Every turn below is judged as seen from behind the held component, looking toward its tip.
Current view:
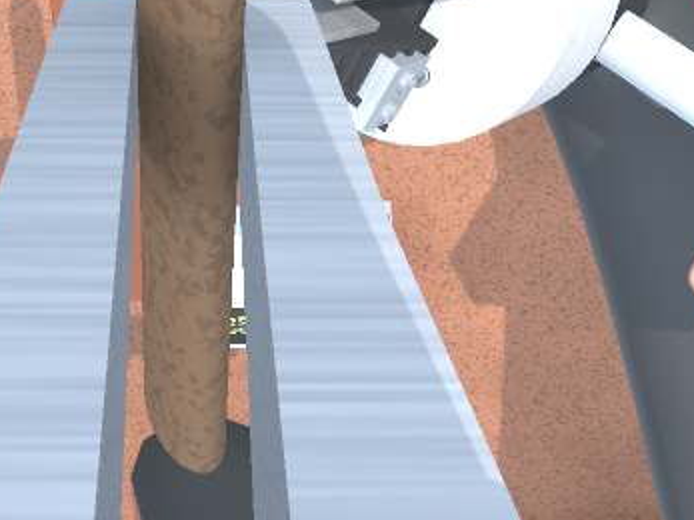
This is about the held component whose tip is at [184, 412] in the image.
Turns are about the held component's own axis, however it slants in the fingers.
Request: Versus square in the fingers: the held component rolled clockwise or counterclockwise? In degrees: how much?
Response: counterclockwise, 17 degrees

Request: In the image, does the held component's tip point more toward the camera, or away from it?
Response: away
